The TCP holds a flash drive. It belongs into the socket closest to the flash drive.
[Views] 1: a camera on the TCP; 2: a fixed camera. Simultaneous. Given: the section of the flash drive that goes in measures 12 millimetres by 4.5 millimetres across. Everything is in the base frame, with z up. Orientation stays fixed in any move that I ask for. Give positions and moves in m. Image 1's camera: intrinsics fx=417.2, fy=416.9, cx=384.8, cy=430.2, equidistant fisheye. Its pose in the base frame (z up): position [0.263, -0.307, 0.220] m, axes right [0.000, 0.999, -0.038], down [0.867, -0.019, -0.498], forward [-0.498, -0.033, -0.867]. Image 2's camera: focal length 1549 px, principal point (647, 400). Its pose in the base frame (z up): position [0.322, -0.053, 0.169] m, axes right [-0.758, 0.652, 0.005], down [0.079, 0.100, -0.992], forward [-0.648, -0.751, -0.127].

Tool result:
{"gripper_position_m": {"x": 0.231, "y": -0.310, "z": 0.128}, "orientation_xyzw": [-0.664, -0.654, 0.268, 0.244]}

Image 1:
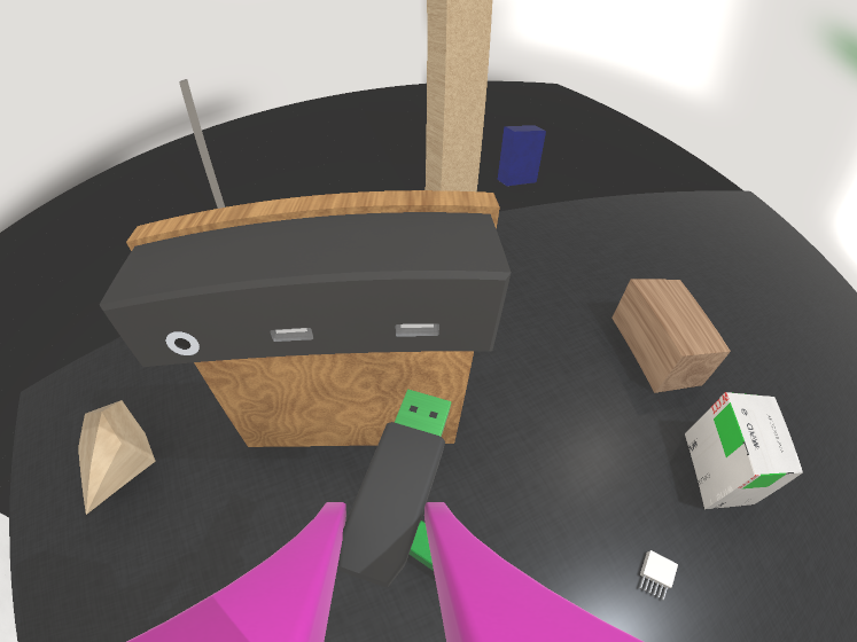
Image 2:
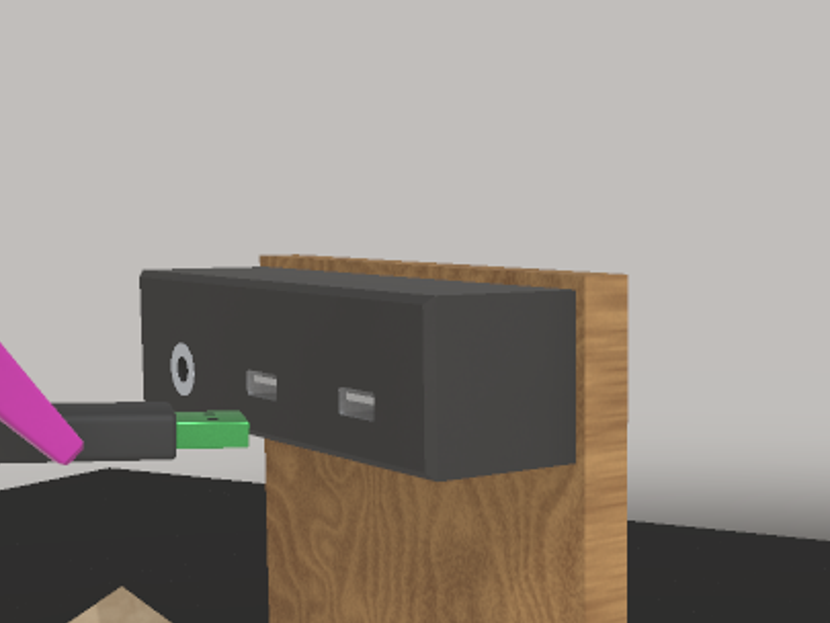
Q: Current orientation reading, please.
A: [-0.664, -0.654, 0.268, 0.244]

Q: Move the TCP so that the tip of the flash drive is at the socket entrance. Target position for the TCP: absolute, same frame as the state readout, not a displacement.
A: {"x": 0.208, "y": -0.312, "z": 0.130}
